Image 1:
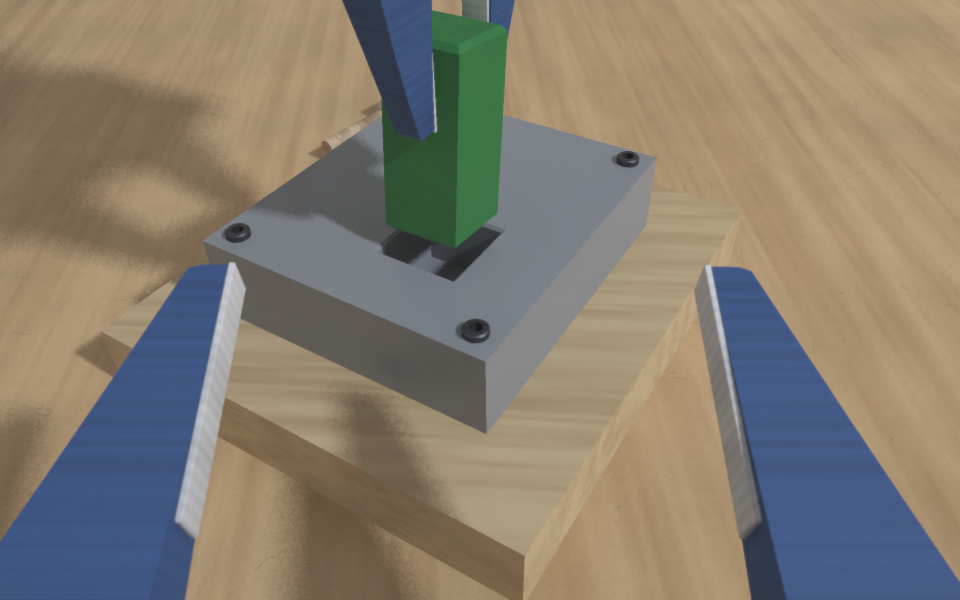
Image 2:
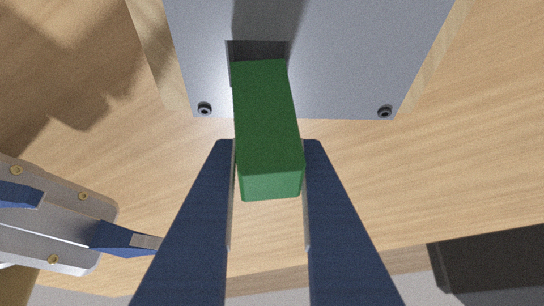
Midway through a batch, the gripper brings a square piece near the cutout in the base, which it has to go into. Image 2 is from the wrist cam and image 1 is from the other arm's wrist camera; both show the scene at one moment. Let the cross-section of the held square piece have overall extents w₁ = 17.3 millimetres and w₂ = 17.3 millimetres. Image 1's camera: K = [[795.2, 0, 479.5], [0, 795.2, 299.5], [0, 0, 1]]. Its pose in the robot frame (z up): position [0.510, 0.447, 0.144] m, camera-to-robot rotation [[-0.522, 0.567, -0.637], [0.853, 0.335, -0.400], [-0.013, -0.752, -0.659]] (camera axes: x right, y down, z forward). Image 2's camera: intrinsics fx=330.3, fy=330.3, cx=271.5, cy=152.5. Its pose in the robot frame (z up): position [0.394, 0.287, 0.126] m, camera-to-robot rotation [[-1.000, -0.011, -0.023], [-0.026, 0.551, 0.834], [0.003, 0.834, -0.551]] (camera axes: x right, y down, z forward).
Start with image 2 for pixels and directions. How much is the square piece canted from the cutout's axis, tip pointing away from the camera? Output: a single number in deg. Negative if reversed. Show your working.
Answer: Tip at (257, 78)
30 mm back along its center line: (267, 151)
If it were straight, that would be at (255, 152)
The difference has a component of 0.7 px toward the camera
At about 1.93 px/mm, that's 0.7 / 1.93 = 0.4 mm
Its back end leans asin(0.4 / 30) = 1° that way, so its tip points away from the camera
Answer: 1
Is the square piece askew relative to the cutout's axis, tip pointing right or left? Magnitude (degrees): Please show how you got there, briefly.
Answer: Tip at (257, 78)
30 mm back along its center line: (267, 151)
If it were straight, that would be at (255, 152)
The difference has a component of 11.5 px right
At about 3.49 px/mm, that's 11.5 / 3.49 = 3.3 mm
Its back end leans asin(3.3 / 30) = 6° that way, so its tip points left
Answer: left, 6°
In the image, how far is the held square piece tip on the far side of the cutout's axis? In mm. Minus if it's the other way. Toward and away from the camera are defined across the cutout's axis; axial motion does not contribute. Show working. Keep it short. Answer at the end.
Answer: Image 2: tip at (257, 78), cutout at (258, 66)
Image 1: tip at (442, 223), cutout at (439, 239)
Let g be the gap along the axis, d the offset away from image 2's camera, and s the offset to the right in image 2
s ≈ 0.0 mm
In image 2 it looks 3.9 mm out along the axis: 0.67 g + 0.74 d = 3.9
In image 1 it looks 3.5 mm out along the axis: 0.8 g - 0.36 d + 0.48 s = 3.5
Solving: g = 4.8 mm, d = 0.9 mm
Answer: 0.9
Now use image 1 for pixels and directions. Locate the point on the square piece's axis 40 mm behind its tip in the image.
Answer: (444, 36)
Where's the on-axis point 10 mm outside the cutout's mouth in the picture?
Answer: (437, 201)
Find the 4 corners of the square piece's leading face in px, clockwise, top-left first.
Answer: (394, 227), (432, 200), (489, 218), (453, 248)
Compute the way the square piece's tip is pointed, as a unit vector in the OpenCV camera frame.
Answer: [-0.04, 0.81, 0.58]
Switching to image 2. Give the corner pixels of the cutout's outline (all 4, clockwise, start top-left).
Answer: (226, 41), (288, 42), (285, 87), (231, 86)
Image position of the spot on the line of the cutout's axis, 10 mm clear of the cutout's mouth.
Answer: (257, 87)
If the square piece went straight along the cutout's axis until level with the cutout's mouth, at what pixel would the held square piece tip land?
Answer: (258, 68)
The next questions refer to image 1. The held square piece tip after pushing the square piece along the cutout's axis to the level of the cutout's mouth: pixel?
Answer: (443, 241)
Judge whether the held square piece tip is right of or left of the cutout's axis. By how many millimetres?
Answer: right, 0.8 mm
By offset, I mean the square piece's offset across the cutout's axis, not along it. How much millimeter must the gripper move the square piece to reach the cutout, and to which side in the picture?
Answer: 0.8 mm to the left
